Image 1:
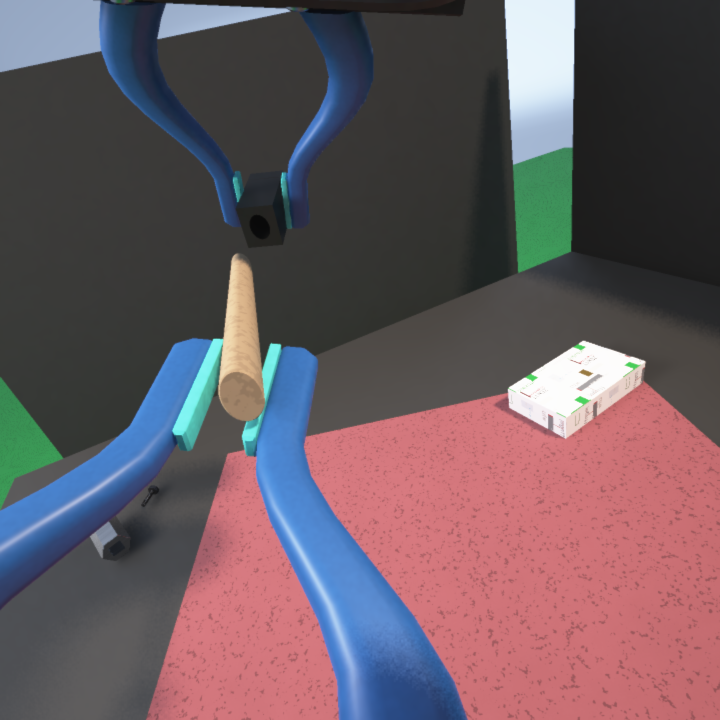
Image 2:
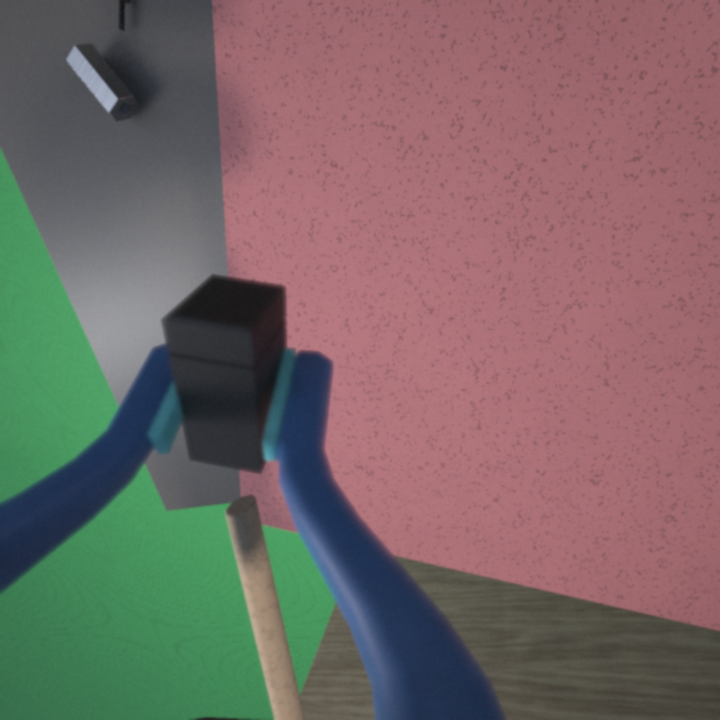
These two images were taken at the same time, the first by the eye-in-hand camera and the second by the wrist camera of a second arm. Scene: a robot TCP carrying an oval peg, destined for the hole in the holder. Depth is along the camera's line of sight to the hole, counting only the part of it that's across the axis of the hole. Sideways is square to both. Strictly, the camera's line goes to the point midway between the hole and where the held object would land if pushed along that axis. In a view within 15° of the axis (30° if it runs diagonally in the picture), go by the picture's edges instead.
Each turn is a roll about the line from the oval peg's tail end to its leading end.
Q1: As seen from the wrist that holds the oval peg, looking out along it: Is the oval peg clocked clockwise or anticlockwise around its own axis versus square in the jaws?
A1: anticlockwise

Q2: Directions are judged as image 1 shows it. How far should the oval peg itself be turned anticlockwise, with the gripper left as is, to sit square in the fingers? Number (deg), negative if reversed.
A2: -20

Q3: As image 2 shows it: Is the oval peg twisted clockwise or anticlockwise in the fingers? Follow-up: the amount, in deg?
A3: clockwise, 20°

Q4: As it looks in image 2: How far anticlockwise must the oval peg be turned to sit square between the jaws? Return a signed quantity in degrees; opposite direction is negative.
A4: +20
